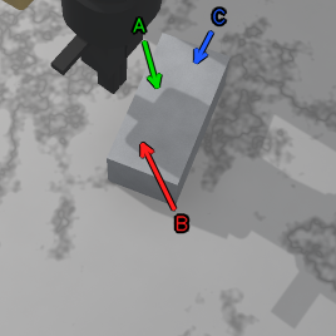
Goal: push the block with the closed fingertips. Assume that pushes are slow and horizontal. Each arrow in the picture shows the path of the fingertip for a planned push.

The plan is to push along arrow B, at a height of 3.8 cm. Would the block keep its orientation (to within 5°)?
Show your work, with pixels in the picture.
The push goes from (173, 208) to (142, 144).
In the picture, it goes mostly up.
The center of mass is at (168, 119). Projected to the push's height, it's at (169, 111).
The push's line passes left of the center of mass.
Pushing up, left of the center of mass, turns it clockwise.
Answer: No.
